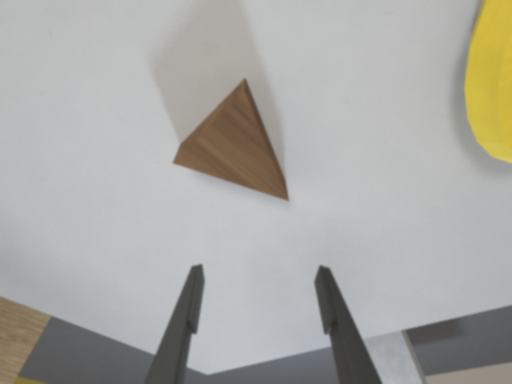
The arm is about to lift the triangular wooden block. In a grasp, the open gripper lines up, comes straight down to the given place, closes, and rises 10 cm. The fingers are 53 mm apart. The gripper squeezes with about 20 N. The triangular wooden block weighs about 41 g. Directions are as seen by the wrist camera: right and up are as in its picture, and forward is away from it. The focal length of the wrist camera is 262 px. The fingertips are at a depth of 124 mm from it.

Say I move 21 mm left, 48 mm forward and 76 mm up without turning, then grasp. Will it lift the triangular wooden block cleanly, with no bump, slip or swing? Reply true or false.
false

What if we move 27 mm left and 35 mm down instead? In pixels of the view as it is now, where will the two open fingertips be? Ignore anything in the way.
(147, 347) and (259, 347)

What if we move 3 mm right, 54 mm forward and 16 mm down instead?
(224, 270) and (302, 271)

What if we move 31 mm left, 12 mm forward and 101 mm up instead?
(148, 68) and (251, 71)

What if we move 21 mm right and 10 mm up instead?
(248, 249) and (359, 251)
